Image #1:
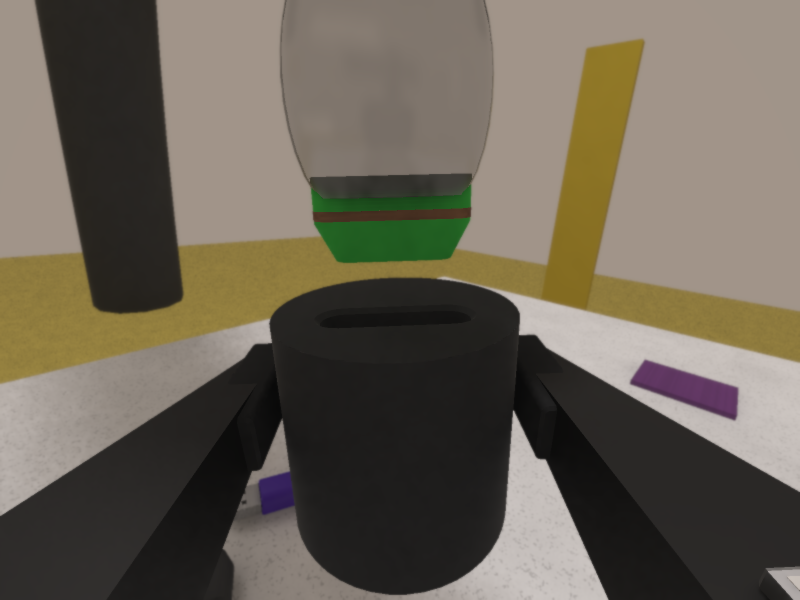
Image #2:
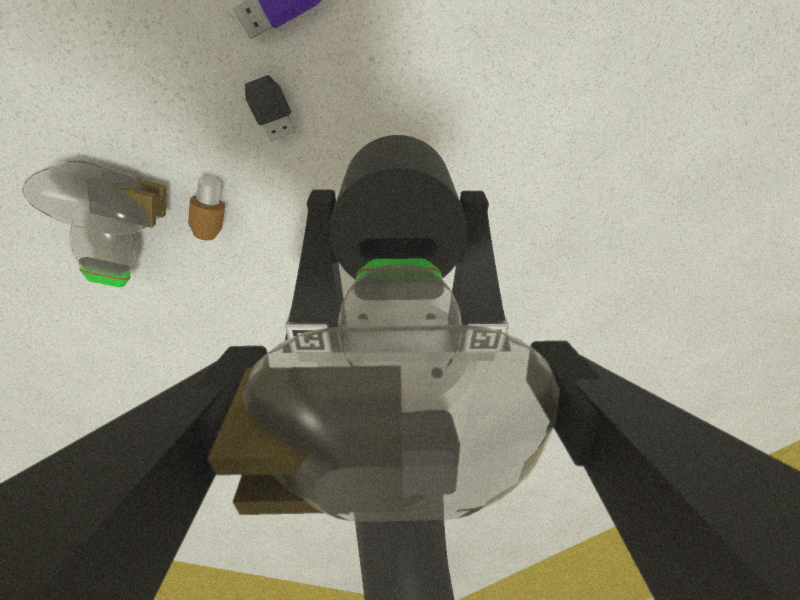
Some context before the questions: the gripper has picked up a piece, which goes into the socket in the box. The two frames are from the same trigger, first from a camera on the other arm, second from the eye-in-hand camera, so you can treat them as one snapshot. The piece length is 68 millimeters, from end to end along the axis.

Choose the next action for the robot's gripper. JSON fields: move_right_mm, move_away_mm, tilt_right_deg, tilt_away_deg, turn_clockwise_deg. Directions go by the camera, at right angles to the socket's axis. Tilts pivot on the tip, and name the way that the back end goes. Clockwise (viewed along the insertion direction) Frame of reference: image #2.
{"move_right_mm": 0.0, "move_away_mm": 0.0, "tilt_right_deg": 0, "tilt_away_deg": 0, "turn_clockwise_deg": 0}
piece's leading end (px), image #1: [393, 258]
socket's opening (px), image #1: [395, 315]
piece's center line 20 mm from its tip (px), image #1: [389, 124]
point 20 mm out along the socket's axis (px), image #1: [391, 194]
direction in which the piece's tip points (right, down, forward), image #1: [0.02, 0.96, 0.30]
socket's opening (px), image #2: [398, 250]
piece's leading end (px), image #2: [398, 266]
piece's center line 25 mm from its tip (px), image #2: [399, 318]
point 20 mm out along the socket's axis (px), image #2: [399, 284]
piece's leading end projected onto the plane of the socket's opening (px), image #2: [398, 250]
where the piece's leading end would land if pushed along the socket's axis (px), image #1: [395, 315]
